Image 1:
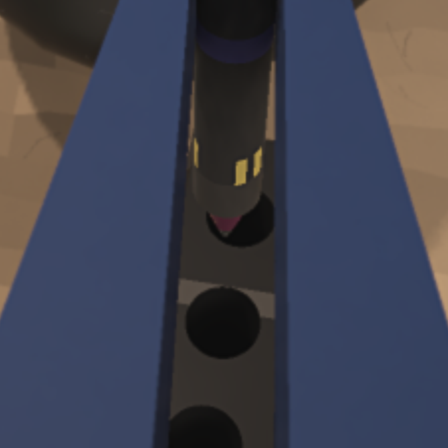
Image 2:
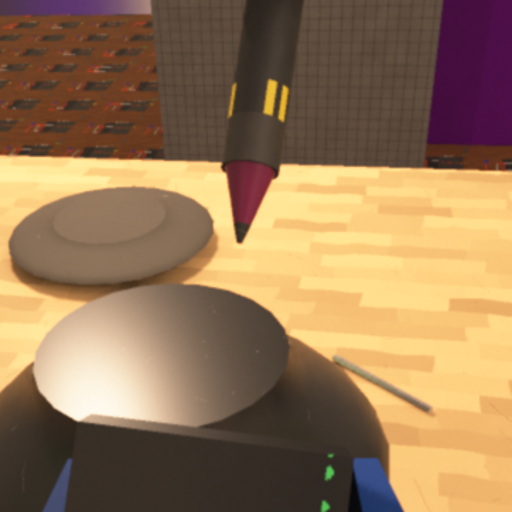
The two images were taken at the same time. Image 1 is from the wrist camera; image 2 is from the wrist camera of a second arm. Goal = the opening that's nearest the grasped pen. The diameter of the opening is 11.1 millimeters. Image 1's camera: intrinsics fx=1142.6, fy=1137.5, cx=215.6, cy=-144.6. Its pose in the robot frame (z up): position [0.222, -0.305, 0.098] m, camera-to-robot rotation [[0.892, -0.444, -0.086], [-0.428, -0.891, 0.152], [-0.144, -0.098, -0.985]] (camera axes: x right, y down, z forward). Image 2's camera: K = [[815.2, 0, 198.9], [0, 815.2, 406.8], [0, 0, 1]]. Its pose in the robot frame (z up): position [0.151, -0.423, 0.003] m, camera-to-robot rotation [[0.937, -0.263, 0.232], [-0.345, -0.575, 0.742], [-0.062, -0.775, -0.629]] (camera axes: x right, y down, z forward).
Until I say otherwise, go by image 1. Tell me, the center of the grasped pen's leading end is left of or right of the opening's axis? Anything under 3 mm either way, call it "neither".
neither
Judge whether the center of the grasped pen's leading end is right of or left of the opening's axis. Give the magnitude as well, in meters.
Left, 0.0001 m
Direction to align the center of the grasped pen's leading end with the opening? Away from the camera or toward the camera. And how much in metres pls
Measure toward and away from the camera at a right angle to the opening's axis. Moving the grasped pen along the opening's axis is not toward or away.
Away, 0.0024 m
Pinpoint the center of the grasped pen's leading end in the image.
(224, 233)
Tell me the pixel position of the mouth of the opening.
(222, 321)
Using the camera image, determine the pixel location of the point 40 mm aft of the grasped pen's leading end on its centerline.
(234, 30)
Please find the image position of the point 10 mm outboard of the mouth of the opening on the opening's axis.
(224, 286)
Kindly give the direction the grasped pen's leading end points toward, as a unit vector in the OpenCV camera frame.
[-0.02, 0.76, 0.65]
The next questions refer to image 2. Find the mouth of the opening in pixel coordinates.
(214, 438)
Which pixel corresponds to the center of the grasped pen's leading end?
(239, 243)
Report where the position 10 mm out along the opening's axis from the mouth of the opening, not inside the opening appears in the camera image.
(223, 369)
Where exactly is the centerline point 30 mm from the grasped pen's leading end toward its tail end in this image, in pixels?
(269, 39)
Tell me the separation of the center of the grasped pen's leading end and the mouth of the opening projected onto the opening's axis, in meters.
0.0277 m
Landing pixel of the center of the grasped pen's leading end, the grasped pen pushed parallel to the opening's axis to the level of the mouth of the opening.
(212, 437)
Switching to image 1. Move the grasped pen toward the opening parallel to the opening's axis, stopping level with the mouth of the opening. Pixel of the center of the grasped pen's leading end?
(221, 337)
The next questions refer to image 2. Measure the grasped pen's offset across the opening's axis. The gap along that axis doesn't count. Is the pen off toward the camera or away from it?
toward
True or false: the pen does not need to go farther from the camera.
False
